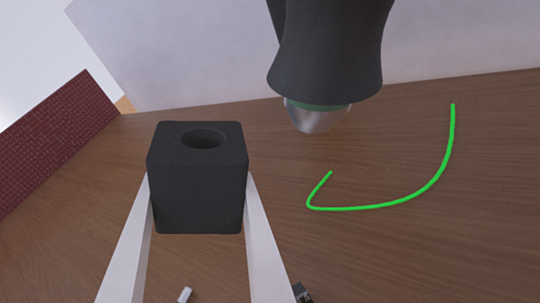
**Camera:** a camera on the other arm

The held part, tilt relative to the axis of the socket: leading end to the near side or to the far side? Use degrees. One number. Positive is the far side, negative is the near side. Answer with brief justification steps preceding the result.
If it were straight, the held part would be seen about 67° from end-on
It's seen about 57° from end-on
Its back end leans 67 - 57 = 10° to the near side, so its leading end points to the far side
Answer: 10

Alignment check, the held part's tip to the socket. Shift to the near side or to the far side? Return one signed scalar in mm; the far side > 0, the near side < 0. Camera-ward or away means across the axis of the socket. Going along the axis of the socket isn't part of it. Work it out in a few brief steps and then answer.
Leading end at [312, 122], socket at [202, 137]
Gap along the axis ≈ 18.3 mm
Pushed straight in, it lands at [298, 180]
Its miss has a component of 34.6 px to the near side
Scale that way ≈ 1.55 px/mm
Offset = 34.6 / 1.55 = 22.3 mm
Answer: 22.3

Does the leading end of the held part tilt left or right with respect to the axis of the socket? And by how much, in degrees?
4° right
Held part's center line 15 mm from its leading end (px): [324, 64]
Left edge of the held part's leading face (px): [293, 122]
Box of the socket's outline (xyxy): [180, 127, 224, 148]
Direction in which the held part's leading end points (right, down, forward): [0.10, 0.69, 0.72]
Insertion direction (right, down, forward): [0.00, 0.80, 0.60]
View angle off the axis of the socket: 63°
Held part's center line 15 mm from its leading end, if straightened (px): [327, 60]
